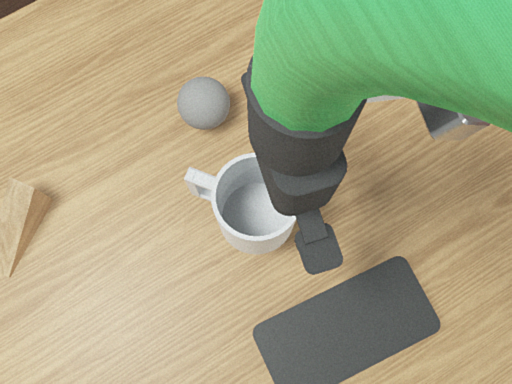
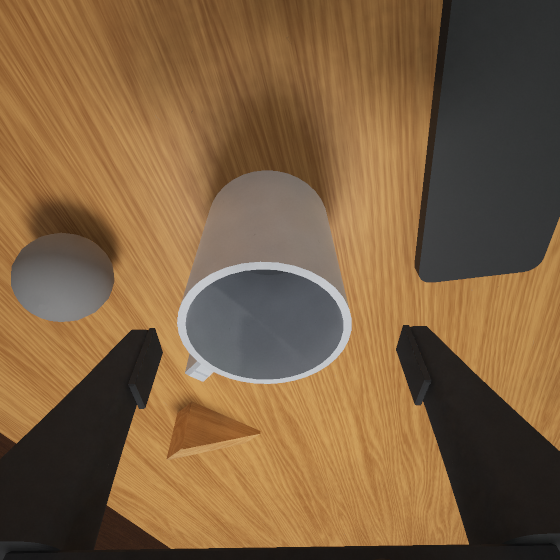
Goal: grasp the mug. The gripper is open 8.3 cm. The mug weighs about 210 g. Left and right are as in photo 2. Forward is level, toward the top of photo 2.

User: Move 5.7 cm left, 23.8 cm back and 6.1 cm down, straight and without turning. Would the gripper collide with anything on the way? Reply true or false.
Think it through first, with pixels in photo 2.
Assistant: Path of the gripper's tip: (279, 338) to (215, 469)
Height above the table: 11.2 cm to 5.1 cm
Nothing is in the way.
Answer: false
